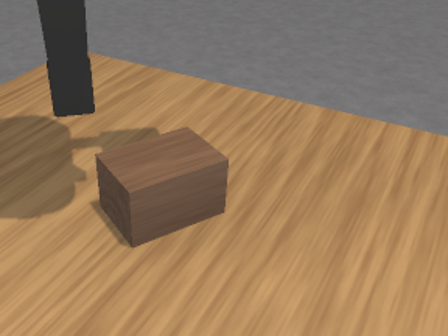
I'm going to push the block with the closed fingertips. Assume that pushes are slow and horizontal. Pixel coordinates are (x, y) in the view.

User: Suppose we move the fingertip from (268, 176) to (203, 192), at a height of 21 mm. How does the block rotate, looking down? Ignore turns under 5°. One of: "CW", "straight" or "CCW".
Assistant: CW
